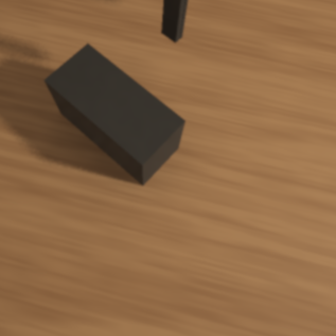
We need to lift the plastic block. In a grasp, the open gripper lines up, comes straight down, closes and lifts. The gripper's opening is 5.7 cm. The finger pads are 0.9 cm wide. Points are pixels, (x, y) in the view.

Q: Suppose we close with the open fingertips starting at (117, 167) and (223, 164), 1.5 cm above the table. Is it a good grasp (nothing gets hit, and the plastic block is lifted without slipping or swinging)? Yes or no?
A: No
